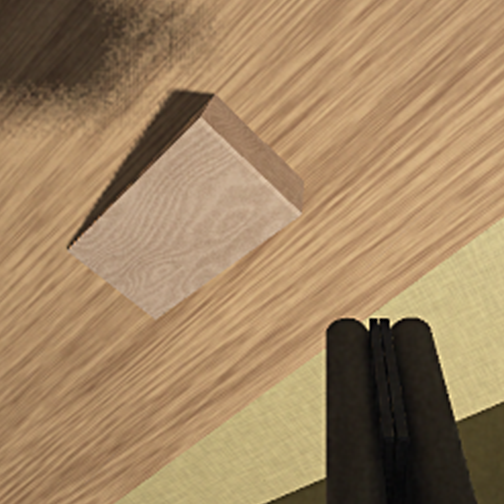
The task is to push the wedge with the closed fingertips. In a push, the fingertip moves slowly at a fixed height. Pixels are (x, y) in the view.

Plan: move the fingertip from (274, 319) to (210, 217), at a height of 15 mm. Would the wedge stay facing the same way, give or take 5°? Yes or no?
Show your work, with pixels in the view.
In the view, it goes mostly up.
The center of mass is at (199, 205).
The push's line passes through the center of mass.
Pushing up, through the center of mass, slides it with almost no turn.
Answer: Yes
